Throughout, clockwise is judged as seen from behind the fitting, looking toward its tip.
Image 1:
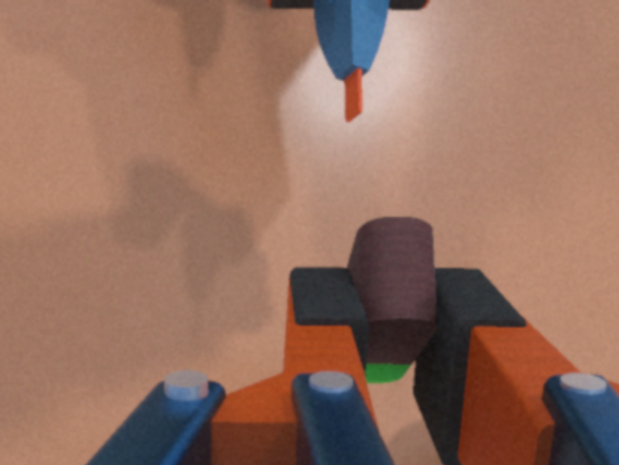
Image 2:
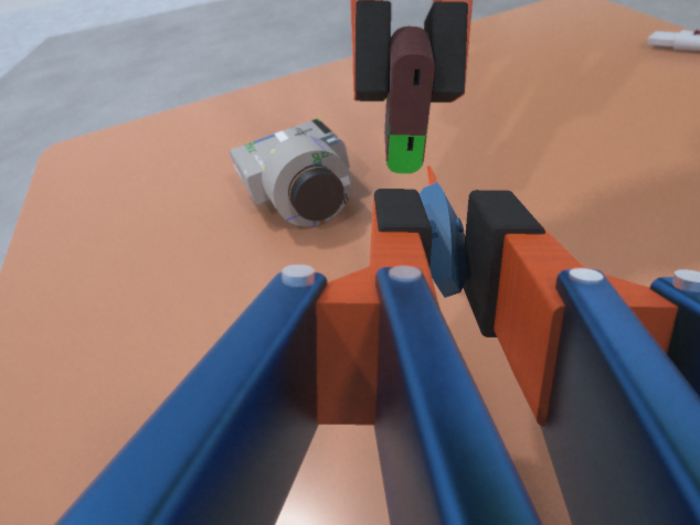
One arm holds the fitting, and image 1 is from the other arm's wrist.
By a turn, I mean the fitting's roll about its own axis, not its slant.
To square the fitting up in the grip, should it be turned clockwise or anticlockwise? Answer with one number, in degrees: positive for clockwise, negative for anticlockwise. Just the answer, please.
29
